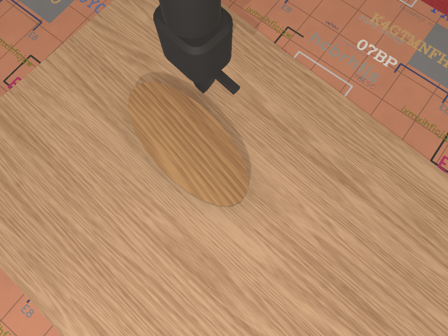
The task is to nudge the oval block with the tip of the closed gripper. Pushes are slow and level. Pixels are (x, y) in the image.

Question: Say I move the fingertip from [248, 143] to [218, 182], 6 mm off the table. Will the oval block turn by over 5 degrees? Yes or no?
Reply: Yes
